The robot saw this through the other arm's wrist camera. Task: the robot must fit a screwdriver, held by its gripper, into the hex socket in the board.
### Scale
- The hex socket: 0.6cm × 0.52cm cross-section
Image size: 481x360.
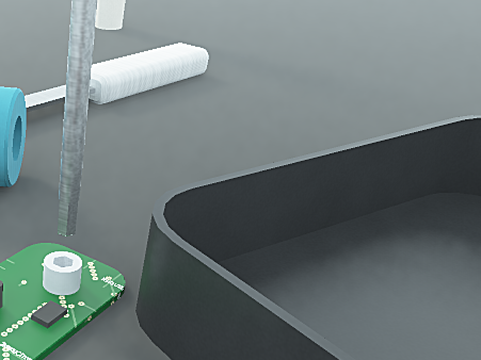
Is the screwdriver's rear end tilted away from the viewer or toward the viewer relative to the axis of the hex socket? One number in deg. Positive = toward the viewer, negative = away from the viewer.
0
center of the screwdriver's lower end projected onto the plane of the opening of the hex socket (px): (64, 256)
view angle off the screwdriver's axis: 60°
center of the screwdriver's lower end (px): (66, 232)
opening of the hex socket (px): (63, 261)
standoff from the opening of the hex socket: 7.8 mm
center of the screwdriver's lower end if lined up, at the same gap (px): (65, 236)
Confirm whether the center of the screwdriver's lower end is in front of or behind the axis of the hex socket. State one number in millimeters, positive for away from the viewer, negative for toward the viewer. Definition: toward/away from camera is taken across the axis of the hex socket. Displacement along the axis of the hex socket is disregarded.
2.4
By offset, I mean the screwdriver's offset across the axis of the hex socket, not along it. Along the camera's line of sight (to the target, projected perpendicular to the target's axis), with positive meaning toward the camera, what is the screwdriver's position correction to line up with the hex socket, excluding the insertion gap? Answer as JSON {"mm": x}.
{"mm": 2.4}
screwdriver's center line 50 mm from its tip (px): (82, 30)
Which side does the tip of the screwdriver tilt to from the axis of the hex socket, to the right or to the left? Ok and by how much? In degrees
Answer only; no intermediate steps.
0°
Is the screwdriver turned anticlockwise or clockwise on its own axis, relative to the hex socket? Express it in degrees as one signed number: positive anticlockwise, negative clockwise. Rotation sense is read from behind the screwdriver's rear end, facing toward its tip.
5
